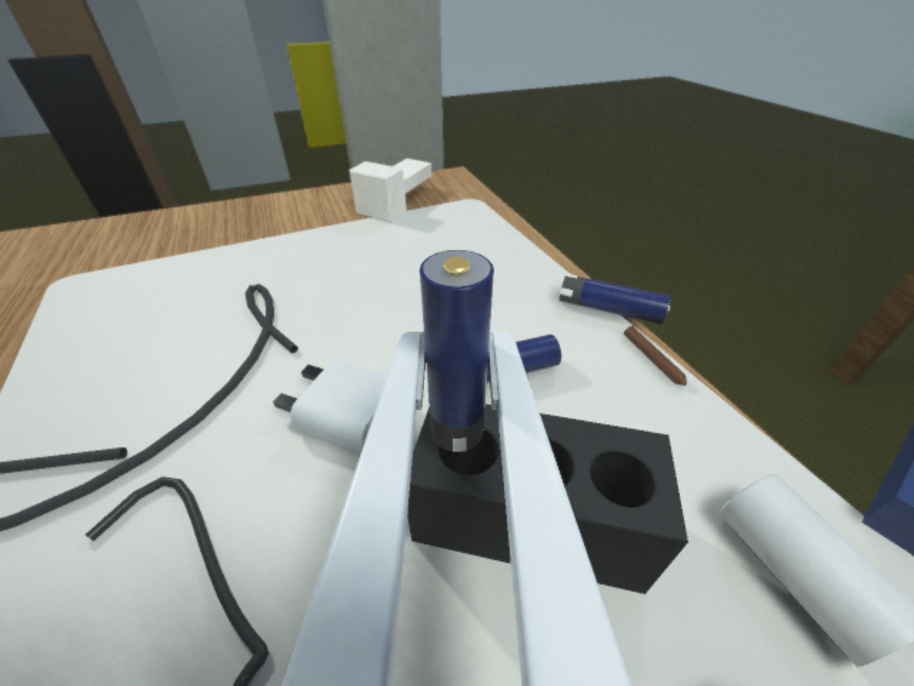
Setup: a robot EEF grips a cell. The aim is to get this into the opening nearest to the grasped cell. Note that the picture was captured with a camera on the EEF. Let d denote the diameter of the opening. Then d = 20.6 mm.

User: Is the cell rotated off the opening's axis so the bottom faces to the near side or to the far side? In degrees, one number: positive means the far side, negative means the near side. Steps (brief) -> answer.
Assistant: If it were straight, the cell would be seen about 37° from end-on
It's seen about 37° from end-on
Its top leans 37 - 37 = 0°
Answer: 0
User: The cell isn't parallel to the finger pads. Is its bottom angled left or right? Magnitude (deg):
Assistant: 0 deg
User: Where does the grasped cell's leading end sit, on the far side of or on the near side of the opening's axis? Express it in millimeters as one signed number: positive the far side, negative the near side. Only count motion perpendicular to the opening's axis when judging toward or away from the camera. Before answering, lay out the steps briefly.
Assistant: Bottom at (457, 429), opening at (468, 448)
Gap along the axis ≈ 6.7 mm
Pushed straight in, it lands at (457, 441)
Its miss has a component of 6.4 px to the far side
Scale that way ≈ 2.38 px/mm
Offset = 6.4 / 2.38 = 2.7 mm
Answer: 2.7
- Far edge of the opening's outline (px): (468, 424)
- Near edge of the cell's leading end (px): (456, 452)
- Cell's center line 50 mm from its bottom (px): (456, 315)
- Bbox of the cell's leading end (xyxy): [431, 409, 483, 452]
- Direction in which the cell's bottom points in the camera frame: [0.00, 0.75, 0.67]
